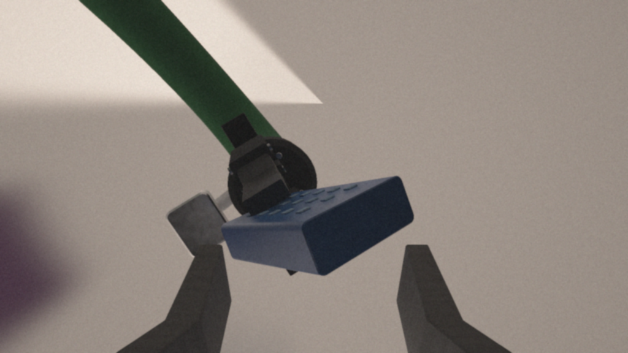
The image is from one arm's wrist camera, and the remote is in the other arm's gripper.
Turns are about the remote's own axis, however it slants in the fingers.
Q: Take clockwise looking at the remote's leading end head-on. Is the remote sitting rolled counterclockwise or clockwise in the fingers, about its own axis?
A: clockwise
